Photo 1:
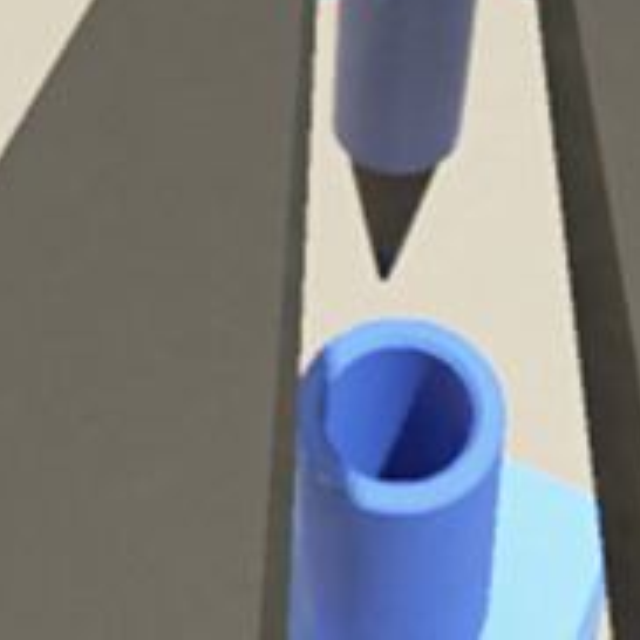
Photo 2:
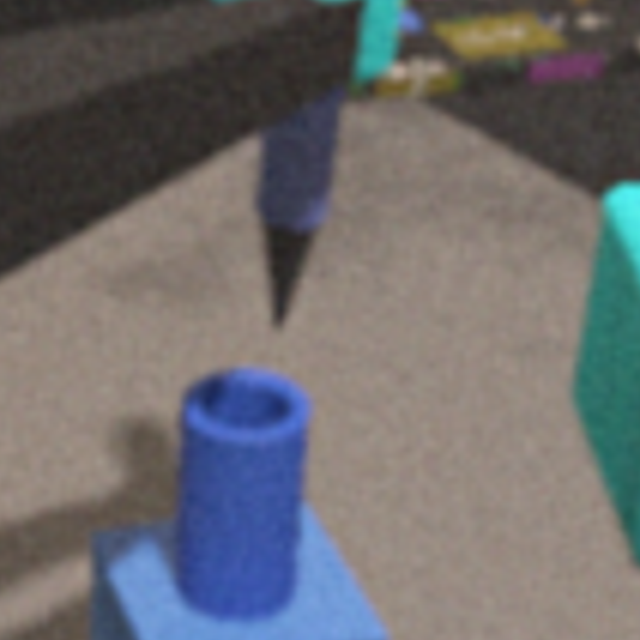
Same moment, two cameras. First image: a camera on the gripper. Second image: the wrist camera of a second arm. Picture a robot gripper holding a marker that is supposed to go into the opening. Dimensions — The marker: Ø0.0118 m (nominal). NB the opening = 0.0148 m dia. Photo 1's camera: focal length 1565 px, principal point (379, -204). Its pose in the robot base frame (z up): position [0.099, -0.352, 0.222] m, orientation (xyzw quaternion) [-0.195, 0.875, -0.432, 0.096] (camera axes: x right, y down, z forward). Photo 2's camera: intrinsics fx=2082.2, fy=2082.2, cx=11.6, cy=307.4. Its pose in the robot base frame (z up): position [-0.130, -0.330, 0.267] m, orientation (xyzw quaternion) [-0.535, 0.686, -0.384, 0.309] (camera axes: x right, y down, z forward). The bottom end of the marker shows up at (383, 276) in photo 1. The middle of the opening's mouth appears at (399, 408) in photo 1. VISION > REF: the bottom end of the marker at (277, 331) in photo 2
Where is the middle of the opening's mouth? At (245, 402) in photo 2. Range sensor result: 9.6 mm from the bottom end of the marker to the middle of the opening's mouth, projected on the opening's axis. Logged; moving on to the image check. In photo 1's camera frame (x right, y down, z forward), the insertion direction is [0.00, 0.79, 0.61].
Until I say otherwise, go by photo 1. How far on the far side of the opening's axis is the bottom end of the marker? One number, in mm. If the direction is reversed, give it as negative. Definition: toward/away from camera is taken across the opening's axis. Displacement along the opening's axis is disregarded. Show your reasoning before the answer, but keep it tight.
Photo 1: leading end at (383, 276), opening at (399, 408)
Photo 2: leading end at (277, 331), opening at (245, 402)
Let g be the gap along the axis, d the offset away from photo 1's camera, and s the offset to the right in photo 1
s ≈ -1.7 mm
In photo 1 it looks 12.0 mm out along the axis: 0.52 g + 0.86 d + 0.01 s = 12.0
In photo 2 it looks 11.9 mm out along the axis: 0.83 g + 0.39 d - 0.39 s = 11.9
Solving: g = 9.7 mm, d = 8.1 mm
Answer: +8.1

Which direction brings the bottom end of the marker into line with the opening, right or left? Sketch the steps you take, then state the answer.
Leading end at (383, 276), opening at (399, 408)
Gap along the axis ≈ 9.6 mm
Pushed straight in, it lands at (383, 333)
Its miss has a component of 16.6 px left
Scale that way ≈ 9.99 px/mm
Offset = 16.6 / 9.99 = 1.7 mm
Answer: Right

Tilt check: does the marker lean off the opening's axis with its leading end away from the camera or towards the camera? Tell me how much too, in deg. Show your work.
Leading end at (383, 276)
30 mm back along its center line: (401, 66)
If it were straight, that would be at (384, 67)
The difference has a component of 1.0 px away from the camera
At about 8.58 px/mm, that's 1.0 / 8.58 = 0.1 mm
Its top leans asin(0.1 / 30) = 0° that way
Answer: 0°

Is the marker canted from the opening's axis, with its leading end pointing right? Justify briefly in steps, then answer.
Leading end at (383, 276)
30 mm back along its center line: (401, 66)
If it were straight, that would be at (384, 67)
The difference has a component of 17.3 px right
At about 11.51 px/mm, that's 17.3 / 11.51 = 1.5 mm
Its top leans asin(1.5 / 30) = 3° that way, so its leading end points left
Answer: No
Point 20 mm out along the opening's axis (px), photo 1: (401, 284)
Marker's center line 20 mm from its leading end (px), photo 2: (289, 224)
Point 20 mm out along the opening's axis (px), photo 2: (250, 295)
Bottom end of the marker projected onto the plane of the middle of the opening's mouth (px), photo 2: (274, 380)

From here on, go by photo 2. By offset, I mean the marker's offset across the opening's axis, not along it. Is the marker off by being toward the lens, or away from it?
Away from the lens, 7.1 mm.

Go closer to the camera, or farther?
Closer.
